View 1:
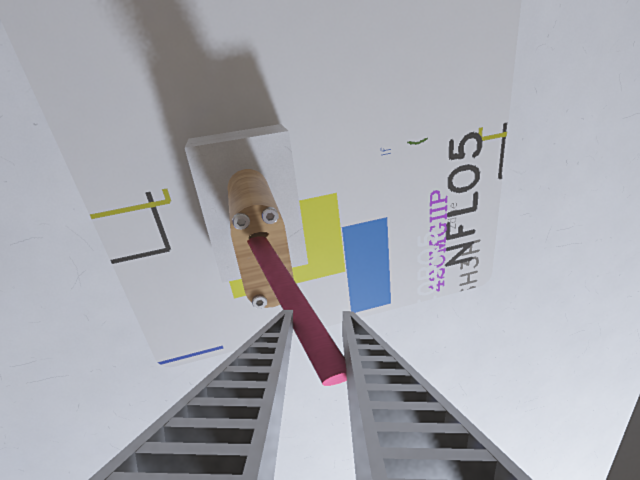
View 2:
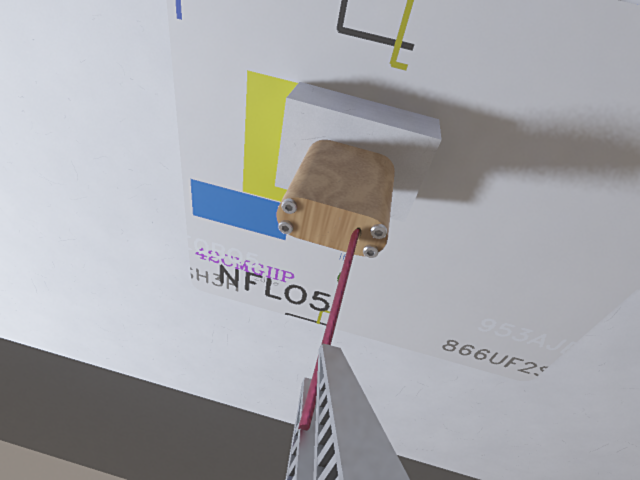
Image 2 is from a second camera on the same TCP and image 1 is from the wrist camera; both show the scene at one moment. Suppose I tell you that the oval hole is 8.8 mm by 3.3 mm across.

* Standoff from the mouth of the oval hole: 1.8 mm

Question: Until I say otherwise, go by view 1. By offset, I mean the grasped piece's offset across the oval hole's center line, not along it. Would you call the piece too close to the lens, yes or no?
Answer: No

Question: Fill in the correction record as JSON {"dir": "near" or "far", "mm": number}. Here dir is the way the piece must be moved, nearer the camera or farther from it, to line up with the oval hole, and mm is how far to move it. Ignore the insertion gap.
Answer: {"dir": "near", "mm": 0.9}
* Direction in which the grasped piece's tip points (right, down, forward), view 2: [0.26, -0.72, 0.64]
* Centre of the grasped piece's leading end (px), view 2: (355, 235)
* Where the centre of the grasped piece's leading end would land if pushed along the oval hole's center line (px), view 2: (355, 232)
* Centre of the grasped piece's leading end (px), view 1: (256, 240)
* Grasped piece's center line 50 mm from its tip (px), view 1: (295, 304)

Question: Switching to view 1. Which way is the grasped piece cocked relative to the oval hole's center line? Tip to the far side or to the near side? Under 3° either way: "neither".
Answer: neither

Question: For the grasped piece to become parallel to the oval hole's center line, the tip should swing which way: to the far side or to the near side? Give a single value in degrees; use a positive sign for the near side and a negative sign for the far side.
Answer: -1
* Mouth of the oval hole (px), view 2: (356, 235)
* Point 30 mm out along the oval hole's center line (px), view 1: (266, 269)
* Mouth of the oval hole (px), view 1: (258, 235)

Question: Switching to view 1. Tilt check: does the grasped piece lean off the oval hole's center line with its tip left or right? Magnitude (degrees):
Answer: Left, 8°

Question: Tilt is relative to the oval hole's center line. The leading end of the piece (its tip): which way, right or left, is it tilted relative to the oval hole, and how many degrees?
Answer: Left, 8°

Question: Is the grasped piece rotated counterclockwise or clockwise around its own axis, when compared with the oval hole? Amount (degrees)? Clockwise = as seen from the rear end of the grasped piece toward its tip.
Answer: Clockwise, 7°

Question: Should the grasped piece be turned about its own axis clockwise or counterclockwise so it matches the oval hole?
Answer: Counterclockwise
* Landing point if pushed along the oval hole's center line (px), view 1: (256, 238)

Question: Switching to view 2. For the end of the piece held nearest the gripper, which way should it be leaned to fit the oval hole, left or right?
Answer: right

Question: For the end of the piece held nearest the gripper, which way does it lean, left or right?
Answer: left
